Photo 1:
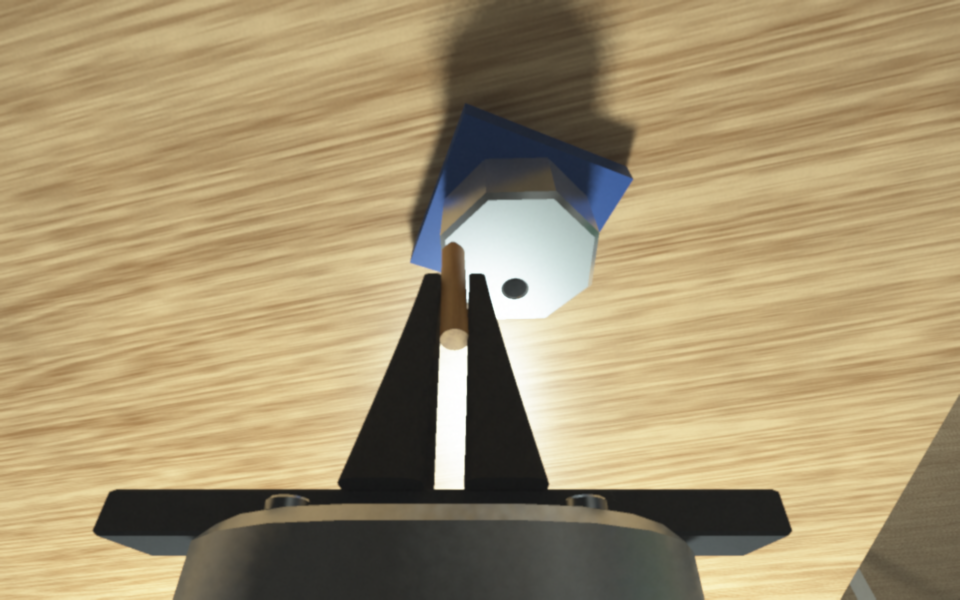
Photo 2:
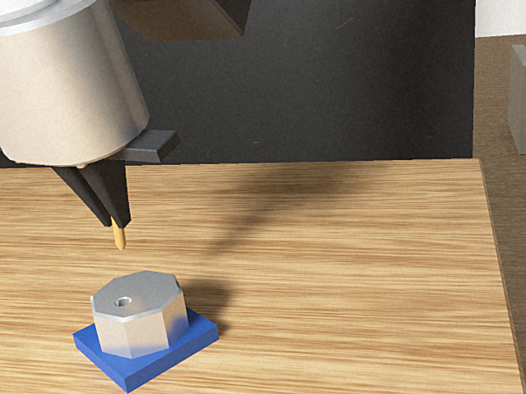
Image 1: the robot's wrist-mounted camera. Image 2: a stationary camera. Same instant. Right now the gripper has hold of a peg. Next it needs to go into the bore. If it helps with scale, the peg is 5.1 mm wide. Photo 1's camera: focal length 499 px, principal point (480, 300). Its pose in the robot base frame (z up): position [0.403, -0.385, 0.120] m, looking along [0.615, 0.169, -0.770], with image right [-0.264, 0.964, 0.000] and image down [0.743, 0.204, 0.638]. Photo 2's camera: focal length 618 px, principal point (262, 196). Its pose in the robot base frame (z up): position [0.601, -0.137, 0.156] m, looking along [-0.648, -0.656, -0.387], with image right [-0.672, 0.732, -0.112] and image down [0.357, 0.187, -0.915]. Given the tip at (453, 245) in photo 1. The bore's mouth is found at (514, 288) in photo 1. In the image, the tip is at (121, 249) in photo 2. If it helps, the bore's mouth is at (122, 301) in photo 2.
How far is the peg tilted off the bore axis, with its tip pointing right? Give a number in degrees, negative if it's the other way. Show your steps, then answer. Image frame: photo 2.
Tip at (121, 249)
10 mm back along its center line: (118, 230)
If it were straight, that would be at (117, 230)
The difference has a component of 1.3 px right
At about 2.19 px/mm, that's 1.3 / 2.19 = 0.6 mm
Its tail end leans asin(0.6 / 10) = 3° that way, so its tip points left
=> -3
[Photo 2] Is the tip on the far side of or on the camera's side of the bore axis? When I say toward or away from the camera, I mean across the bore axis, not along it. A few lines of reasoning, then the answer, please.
Photo 2: tip at (121, 249), bore at (122, 301)
Photo 1: tip at (453, 245), bore at (514, 288)
Let g be the gap along the axis, d the offset away from photo 2's camera, and s the offset to the right in photo 2
s ≈ 4.9 mm
In photo 2 it looks 24.1 mm out along the axis: 0.87 g + 0.5 d = 24.1
In photo 1 it looks -10.7 mm out along the axis: 0.62 g - 0.61 d - 0.49 s = -10.7
Solving: g = 12.6 mm, d = 26.4 mm
=> far side
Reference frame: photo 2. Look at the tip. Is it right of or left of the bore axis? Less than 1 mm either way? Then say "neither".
right
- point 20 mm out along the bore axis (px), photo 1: (519, 340)
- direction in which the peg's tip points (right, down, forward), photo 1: [-0.05, -0.61, 0.79]
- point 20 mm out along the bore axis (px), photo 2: (113, 262)
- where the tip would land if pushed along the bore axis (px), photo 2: (127, 272)
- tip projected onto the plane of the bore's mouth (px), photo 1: (455, 216)
